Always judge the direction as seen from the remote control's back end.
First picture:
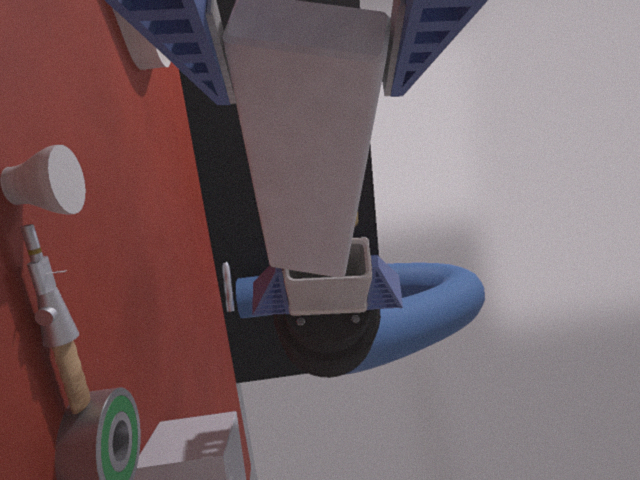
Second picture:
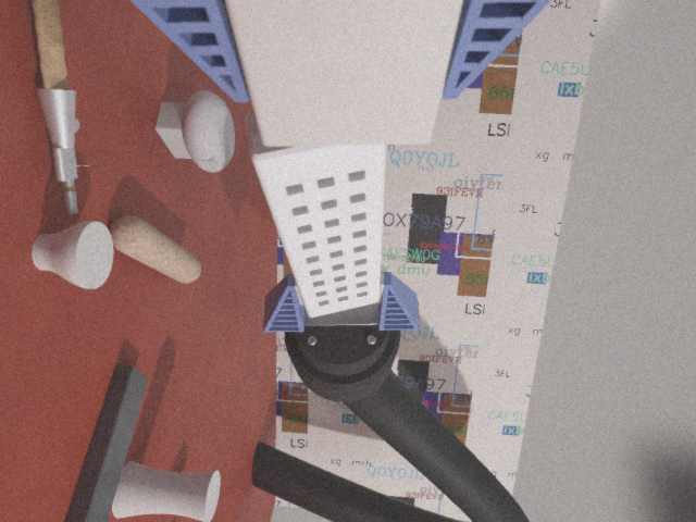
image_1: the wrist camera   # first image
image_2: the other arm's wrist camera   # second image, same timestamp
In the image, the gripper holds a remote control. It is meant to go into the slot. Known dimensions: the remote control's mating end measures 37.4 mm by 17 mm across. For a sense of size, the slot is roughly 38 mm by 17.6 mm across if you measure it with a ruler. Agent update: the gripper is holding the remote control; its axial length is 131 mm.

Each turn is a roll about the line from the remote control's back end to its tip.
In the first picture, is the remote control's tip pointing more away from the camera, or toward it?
away

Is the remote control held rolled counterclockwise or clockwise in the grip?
clockwise
